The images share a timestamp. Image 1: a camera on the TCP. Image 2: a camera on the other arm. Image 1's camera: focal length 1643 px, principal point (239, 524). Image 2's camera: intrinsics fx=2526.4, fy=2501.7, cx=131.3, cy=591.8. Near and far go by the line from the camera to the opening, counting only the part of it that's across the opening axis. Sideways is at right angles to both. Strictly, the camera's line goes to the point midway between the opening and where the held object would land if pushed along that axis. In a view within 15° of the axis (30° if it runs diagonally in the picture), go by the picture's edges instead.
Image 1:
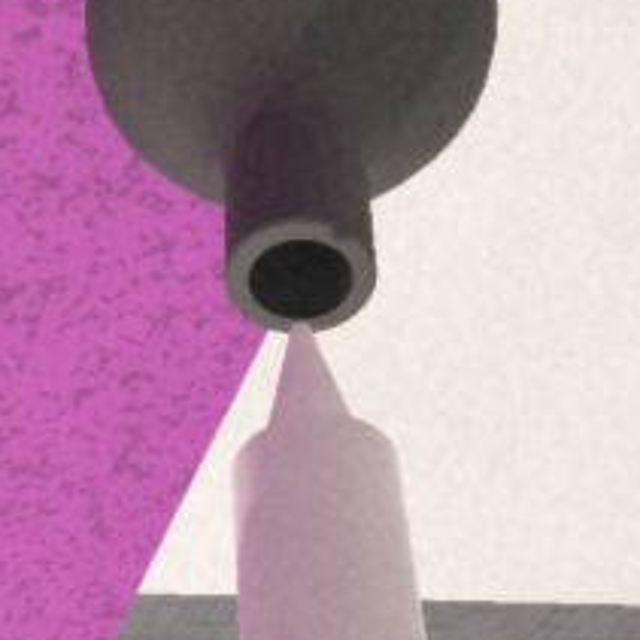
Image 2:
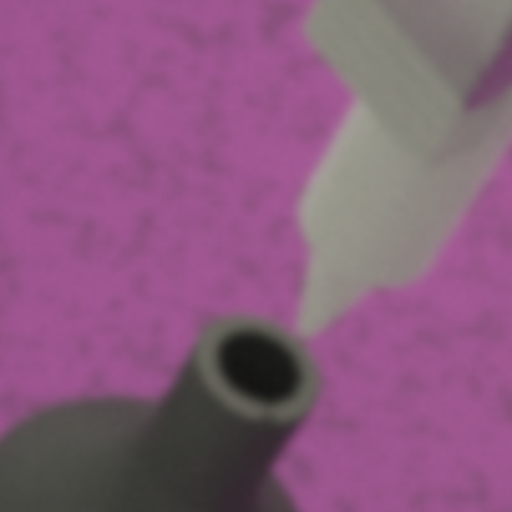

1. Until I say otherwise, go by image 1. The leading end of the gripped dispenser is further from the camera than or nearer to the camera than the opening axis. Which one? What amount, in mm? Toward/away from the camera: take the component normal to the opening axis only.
Nearer, 2 mm
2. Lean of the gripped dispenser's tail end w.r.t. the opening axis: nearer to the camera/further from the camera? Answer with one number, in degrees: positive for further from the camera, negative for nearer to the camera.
0
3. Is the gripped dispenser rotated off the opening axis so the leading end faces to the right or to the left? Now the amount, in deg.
Left, 3 degrees
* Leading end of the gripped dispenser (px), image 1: (300, 330)
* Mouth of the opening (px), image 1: (300, 280)
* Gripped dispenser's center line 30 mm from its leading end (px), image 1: (324, 562)
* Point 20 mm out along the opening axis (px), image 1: (305, 417)
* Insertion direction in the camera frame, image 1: [0.00, -0.76, 0.65]
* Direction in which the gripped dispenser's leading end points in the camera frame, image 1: [-0.05, -0.76, 0.65]
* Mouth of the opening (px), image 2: (259, 366)
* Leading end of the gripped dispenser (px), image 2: (306, 329)
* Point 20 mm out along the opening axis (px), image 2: (323, 263)
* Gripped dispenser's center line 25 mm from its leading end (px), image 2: (388, 195)
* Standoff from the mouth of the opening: 10 mm
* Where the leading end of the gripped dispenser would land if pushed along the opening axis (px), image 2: (273, 381)
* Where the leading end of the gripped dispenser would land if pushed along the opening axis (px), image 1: (297, 262)
